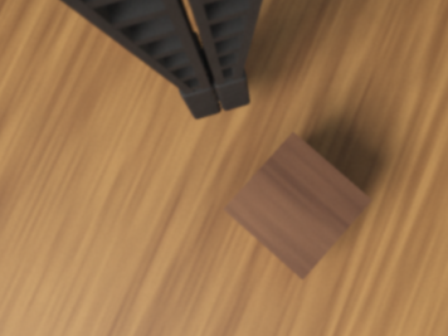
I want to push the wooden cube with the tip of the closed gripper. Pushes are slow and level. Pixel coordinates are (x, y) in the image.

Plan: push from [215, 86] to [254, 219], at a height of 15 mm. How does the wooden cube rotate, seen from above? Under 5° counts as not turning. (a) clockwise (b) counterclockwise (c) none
b
